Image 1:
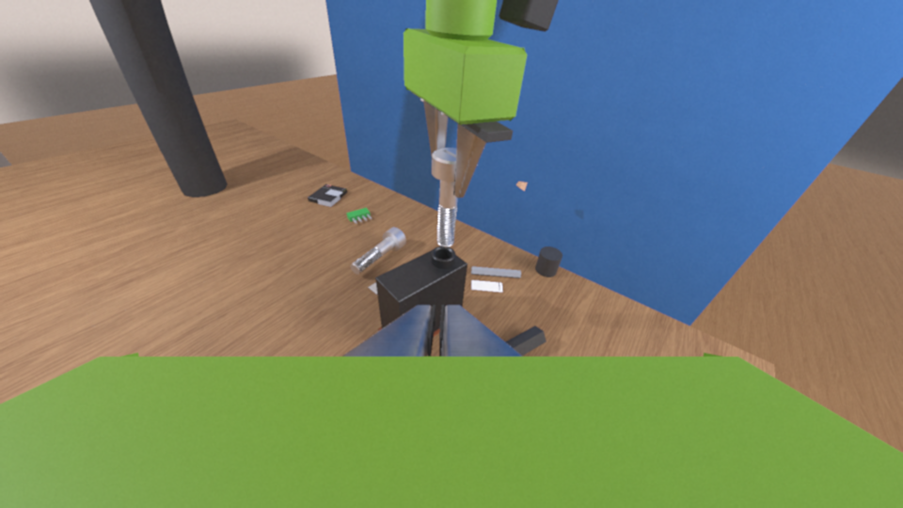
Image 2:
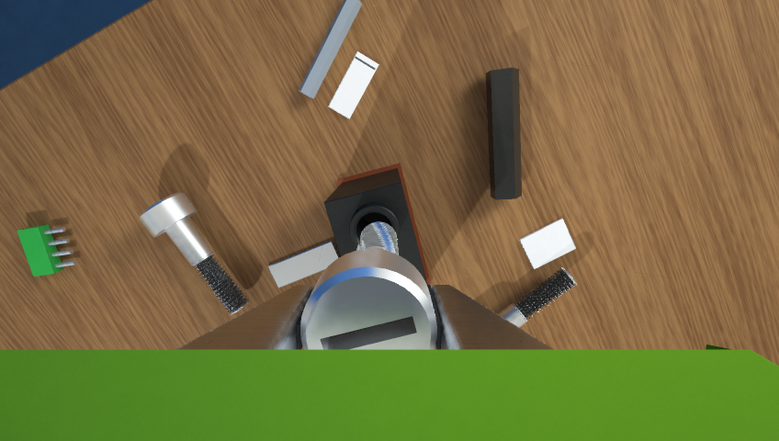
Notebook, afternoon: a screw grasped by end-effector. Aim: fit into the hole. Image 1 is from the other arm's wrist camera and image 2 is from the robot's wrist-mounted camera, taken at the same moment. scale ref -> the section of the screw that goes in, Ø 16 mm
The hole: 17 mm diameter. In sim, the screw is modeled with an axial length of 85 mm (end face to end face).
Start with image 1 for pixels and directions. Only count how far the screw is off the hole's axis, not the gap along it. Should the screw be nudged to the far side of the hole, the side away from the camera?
Yes
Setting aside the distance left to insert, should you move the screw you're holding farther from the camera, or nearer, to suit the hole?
Farther
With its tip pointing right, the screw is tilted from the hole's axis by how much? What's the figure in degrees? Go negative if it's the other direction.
-1
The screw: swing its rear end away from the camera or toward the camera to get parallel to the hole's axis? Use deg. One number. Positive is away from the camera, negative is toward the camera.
-1
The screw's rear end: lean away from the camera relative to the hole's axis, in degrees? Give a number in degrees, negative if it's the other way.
1
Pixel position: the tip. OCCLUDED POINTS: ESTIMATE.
(445, 242)
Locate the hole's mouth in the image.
(443, 253)
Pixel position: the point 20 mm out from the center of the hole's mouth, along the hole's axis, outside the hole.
(444, 236)
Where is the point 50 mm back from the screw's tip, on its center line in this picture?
(448, 194)
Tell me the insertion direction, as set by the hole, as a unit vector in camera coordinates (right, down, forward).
[-0.06, 0.77, 0.63]
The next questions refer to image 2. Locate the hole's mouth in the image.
(374, 230)
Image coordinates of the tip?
(378, 239)
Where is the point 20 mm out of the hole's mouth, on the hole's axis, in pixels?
(372, 242)
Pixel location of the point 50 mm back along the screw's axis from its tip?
(374, 279)
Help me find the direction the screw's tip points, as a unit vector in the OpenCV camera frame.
[0.00, -0.20, 0.98]
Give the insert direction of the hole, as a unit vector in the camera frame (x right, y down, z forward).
[0.00, -0.21, 0.98]
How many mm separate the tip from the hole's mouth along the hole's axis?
15 mm
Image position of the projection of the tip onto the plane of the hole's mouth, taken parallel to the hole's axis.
(379, 230)
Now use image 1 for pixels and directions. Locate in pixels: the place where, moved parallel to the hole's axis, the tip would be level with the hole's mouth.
(444, 254)
